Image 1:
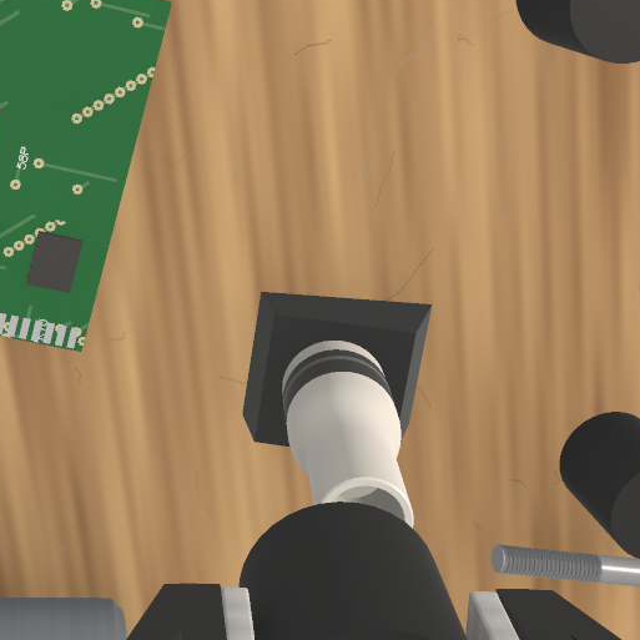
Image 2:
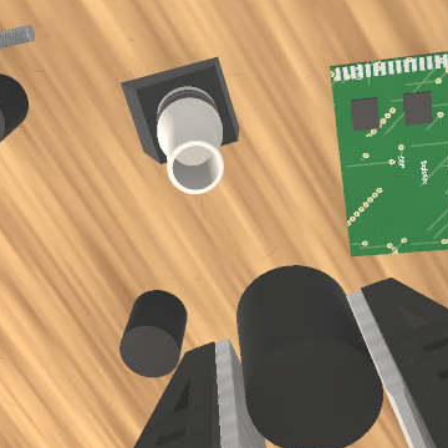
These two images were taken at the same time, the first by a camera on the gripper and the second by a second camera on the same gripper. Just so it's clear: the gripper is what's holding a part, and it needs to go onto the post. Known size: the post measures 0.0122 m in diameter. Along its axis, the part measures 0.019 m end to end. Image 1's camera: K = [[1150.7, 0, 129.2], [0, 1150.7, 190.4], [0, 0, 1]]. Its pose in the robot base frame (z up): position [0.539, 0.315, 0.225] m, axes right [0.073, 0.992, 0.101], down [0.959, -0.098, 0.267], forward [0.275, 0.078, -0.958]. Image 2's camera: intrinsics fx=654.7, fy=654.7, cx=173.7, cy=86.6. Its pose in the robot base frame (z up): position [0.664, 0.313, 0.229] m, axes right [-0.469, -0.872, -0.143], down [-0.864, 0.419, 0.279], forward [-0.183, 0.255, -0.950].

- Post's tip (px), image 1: (365, 521)
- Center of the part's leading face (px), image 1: (337, 589)
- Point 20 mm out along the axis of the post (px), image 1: (387, 617)
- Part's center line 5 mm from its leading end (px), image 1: (346, 623)
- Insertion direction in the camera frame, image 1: [0.07, -0.25, 0.97]
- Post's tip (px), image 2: (195, 167)
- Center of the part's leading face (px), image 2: (292, 315)
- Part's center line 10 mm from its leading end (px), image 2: (303, 355)
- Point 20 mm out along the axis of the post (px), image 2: (202, 206)
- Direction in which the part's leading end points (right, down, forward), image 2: [0.02, -0.25, 0.97]
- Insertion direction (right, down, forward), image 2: [-0.03, -0.23, 0.97]
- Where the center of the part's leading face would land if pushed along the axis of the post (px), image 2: (257, 214)
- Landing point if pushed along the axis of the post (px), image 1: (306, 407)
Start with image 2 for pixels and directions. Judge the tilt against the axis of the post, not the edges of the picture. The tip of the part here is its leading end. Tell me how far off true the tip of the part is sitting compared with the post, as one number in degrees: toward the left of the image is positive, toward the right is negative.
-3°
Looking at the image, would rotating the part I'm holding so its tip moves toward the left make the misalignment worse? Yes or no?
No
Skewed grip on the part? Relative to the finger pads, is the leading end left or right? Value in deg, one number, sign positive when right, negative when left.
0
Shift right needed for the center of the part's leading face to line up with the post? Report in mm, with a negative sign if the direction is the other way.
-10
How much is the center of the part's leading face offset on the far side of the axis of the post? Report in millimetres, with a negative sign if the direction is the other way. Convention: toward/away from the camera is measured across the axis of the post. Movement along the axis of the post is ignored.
14
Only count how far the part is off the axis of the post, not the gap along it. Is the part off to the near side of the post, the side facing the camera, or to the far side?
far
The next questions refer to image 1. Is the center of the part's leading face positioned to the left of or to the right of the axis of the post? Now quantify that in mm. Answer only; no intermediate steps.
4 mm left
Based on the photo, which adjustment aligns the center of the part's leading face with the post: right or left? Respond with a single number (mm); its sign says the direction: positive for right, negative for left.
4
